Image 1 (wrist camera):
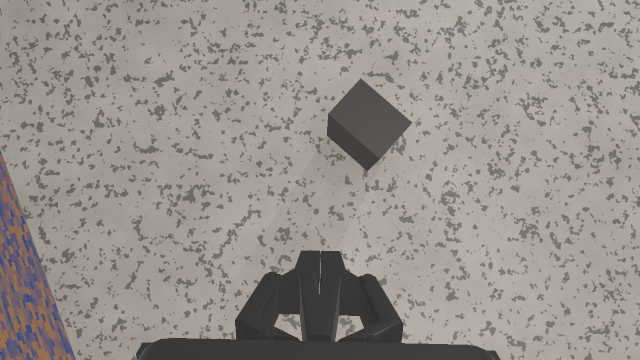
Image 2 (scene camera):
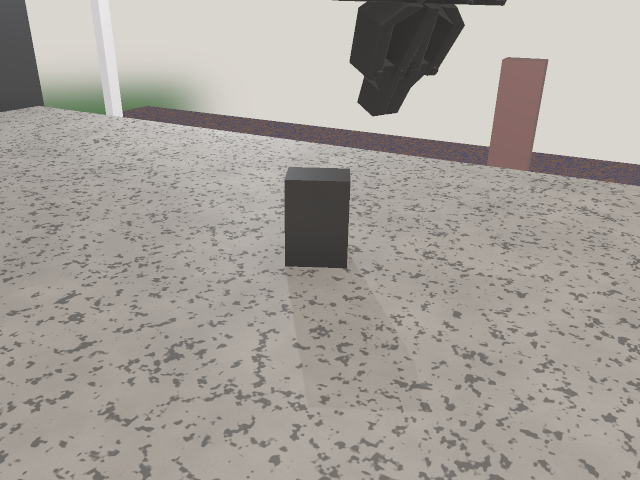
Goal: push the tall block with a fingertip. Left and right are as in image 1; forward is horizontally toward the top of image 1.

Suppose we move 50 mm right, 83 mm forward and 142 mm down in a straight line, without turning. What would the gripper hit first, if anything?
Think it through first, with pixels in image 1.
Path of the gripper's tip: (320, 263) to (376, 148)
Height above the table: 134 mm to -8 mm
After 115 mm, a finger hits the tall block at (374, 164).
Answer: The tall block
